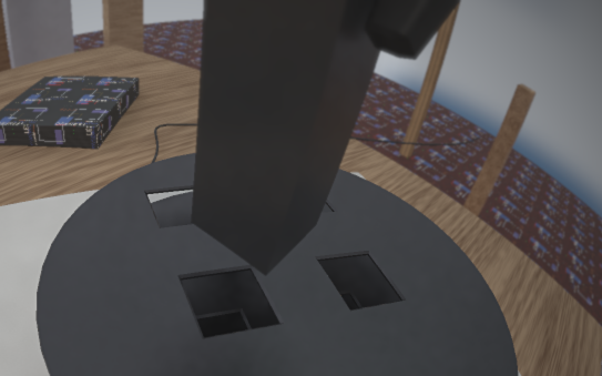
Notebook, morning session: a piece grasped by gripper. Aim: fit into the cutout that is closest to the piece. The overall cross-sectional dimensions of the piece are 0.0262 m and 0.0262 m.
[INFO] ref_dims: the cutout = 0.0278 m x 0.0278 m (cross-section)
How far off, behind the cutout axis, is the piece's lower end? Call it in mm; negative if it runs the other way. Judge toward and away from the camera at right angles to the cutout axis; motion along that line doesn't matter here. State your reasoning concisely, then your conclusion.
Tip at (255, 223), cutout at (229, 298)
Gap along the axis ≈ 35.8 mm
Pushed straight in, it lands at (236, 306)
Its miss has a component of 6.3 px toward the viewer
Scale that way ≈ 2.09 px/mm
Offset = 6.3 / 2.09 = 3.0 mm
Final answer: -3.0

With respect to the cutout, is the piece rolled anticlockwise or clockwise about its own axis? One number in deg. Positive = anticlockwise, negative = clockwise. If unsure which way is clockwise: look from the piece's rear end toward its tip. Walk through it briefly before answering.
Across its tip, its midline runs from (220, 199) to (292, 248)
Matched to the cutout, that would run from (239, 191) to (273, 258)
So it's rolled about 32° anticlockwise
Final answer: 32

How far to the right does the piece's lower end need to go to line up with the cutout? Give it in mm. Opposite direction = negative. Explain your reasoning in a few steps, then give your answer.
Tip at (255, 223), cutout at (229, 298)
Gap along the axis ≈ 35.8 mm
Pushed straight in, it lands at (236, 306)
Its miss has a component of 8.3 px to the right
Scale that way ≈ 2.88 px/mm
Offset = 8.3 / 2.88 = 2.9 mm
Final answer: -2.9

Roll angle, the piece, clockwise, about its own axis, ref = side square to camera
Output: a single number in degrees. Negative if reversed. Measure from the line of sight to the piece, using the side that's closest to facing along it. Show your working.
Across its tip, its midline runs from (220, 199) to (292, 248)
Square to the camera, that would run from (211, 211) to (299, 235)
So it's rolled about 26° clockwise
Final answer: 26

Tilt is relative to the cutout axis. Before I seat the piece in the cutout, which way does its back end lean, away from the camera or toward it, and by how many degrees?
Toward the camera, by 11 degrees.
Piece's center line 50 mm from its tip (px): (291, 64)
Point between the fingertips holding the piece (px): (301, 16)
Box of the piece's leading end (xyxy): [190, 179, 316, 276]
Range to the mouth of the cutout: 14.7 cm
